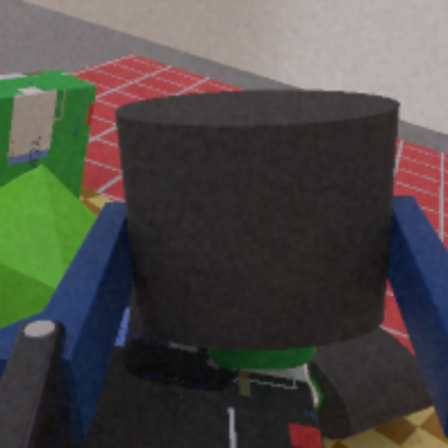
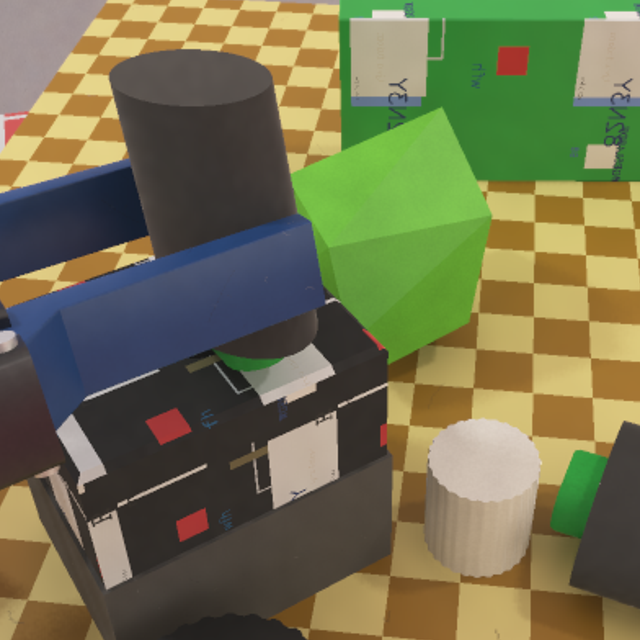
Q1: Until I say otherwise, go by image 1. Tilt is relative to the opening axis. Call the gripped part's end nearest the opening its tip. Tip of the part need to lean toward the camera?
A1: Yes
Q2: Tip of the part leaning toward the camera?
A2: No
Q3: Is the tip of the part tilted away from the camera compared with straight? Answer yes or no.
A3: yes
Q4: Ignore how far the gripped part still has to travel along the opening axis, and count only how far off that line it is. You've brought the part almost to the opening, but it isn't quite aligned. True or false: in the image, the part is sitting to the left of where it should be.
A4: False
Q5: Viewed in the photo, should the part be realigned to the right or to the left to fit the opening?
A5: Left
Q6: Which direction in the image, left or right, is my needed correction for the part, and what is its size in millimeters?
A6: Left, 17.9 mm
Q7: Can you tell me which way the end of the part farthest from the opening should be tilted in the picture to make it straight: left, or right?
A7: Right
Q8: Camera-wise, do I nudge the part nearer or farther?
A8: nearer
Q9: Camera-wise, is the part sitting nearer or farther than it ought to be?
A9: farther
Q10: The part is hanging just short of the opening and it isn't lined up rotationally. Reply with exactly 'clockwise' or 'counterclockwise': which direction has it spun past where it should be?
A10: clockwise
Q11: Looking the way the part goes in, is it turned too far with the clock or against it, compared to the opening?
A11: With it
